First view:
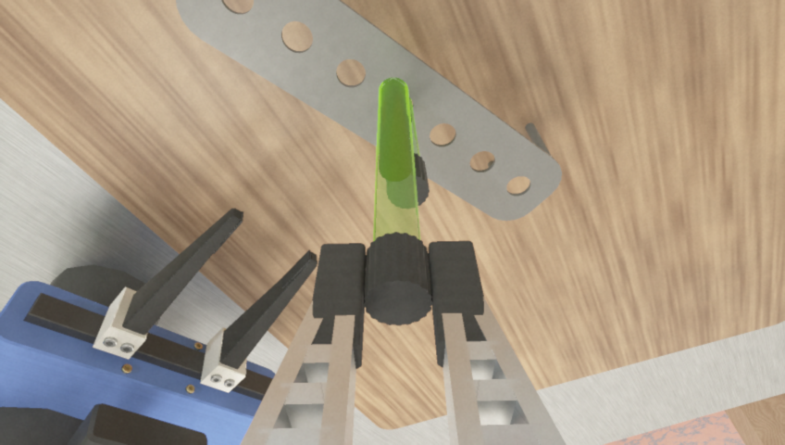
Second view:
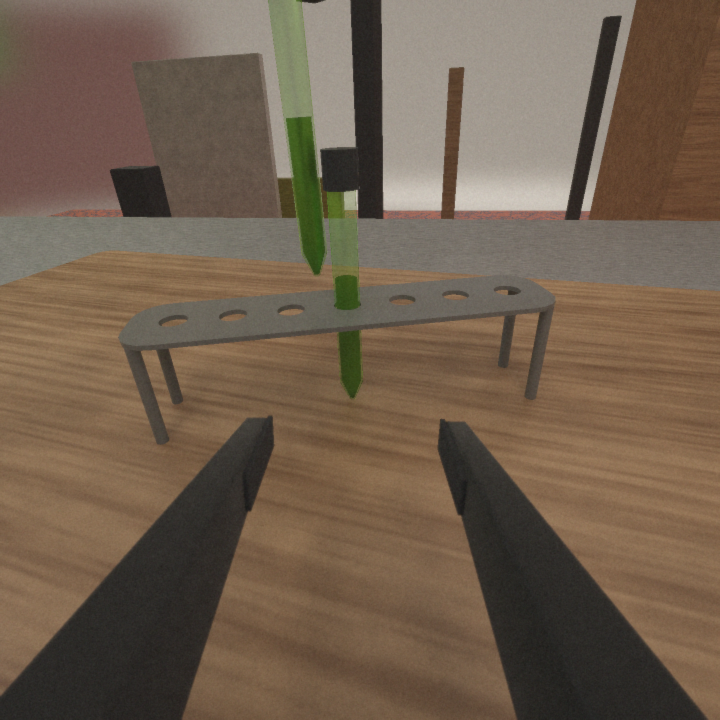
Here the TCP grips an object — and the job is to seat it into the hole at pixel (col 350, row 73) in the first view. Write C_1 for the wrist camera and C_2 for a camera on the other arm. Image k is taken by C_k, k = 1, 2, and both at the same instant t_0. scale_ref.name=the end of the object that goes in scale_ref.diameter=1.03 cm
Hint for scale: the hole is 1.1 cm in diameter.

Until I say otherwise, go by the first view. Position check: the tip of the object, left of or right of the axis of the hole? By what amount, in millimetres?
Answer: 15.5 mm right
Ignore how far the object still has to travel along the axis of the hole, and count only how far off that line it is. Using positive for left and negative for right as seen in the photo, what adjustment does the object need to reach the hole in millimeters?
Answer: +15.5 mm
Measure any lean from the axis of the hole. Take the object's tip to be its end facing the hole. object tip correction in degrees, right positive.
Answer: -2
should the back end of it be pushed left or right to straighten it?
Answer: right
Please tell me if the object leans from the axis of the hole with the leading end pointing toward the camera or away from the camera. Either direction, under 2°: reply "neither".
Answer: neither
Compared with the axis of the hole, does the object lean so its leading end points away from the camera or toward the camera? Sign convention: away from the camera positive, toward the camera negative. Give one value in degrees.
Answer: 0
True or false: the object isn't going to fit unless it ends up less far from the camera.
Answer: False
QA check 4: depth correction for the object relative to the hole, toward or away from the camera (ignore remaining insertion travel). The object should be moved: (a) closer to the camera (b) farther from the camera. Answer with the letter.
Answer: b
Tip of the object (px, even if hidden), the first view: (393, 80)
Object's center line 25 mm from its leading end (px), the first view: (394, 112)
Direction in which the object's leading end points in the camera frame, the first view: [-0.01, -0.64, 0.77]
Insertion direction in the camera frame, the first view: [-0.04, -0.65, 0.76]
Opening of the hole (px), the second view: (291, 309)
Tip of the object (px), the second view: (317, 275)
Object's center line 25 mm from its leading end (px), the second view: (309, 212)
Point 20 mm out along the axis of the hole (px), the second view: (285, 260)
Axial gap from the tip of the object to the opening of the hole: 9.9 mm
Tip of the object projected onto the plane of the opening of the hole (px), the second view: (319, 298)
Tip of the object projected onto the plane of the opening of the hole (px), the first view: (392, 69)
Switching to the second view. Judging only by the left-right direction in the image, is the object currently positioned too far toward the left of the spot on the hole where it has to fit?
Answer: No
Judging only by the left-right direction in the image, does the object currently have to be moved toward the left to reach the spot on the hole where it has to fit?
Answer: Yes
